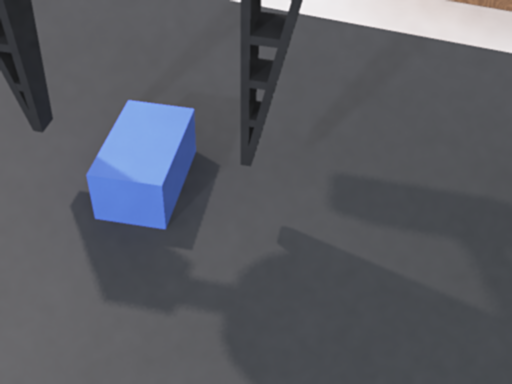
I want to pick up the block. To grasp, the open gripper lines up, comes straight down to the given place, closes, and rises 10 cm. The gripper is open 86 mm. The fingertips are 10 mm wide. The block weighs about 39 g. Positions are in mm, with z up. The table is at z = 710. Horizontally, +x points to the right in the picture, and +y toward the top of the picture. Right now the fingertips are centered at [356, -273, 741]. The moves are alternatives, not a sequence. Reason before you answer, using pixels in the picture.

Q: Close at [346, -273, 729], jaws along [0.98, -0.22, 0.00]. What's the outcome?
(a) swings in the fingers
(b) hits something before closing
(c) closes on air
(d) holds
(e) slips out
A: Open fingertips: [30, 145] and [218, 178]
Their height above the table: 19 mm
Way in: clear.
The fingers overlap it by 6 mm from their tips.
Width at the pads: 32 mm
Once gripped, the pads press on it head-on.
Weight: about 39 g
Center of mass: [146, 161], 10 mm horizontally from the middle of where it's gripped
The pads can hold that.
Answer: d

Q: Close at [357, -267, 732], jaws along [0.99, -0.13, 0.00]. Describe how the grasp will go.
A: Open fingertips: [54, 138] and [247, 159]
Their height above the table: 22 mm
Way in: clear.
The fingers overlap it by 3 mm from their tips.
Width at the pads: 31 mm
Once gripped, the pads press on it head-on.
Weight: about 39 g
Center of mass: [146, 161], 2 mm horizontally from the middle of where it's gripped
The pads can hold that.
Answer: It's held firmly, and lifts cleanly.

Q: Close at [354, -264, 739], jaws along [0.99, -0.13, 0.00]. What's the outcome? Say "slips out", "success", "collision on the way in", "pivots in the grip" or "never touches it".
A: Open fingertips: [46, 122] and [240, 144]
Their height above the table: 29 mm
Way in: clear.
Between the pads: nothing. They close 3 mm short of it.
Answer: never touches it
